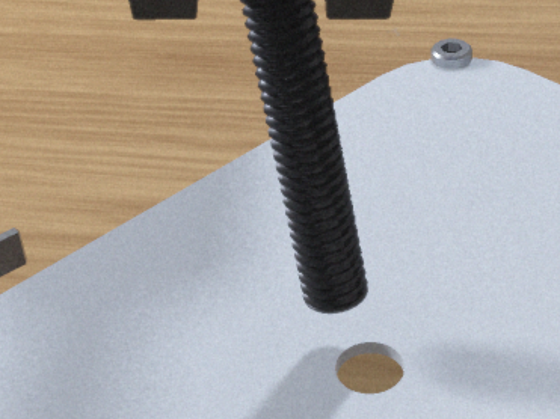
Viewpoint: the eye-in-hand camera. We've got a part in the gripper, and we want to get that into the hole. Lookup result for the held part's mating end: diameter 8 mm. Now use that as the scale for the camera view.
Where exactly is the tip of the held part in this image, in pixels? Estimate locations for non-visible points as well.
(336, 295)

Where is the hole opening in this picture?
(369, 367)

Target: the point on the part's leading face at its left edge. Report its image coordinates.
(304, 299)

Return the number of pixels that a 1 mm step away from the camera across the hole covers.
6.3

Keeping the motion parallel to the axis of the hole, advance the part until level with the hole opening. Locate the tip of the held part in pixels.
(340, 343)

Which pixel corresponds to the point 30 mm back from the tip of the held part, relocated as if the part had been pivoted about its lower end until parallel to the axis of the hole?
(318, 81)

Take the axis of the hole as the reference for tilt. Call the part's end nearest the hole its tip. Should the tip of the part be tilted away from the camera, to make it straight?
Yes

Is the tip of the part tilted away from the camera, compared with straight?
No

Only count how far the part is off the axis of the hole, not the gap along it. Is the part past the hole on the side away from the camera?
Yes

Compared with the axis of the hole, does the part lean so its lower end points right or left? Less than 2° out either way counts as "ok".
Right

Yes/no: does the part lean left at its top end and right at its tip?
yes
